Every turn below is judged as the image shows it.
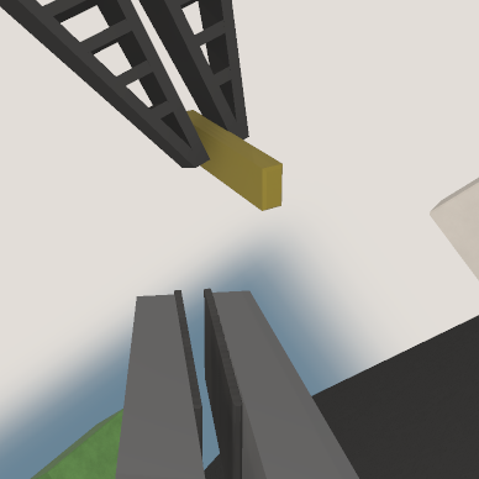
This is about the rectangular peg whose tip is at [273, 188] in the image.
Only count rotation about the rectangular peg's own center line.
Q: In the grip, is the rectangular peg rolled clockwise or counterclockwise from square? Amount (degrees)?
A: 18° clockwise
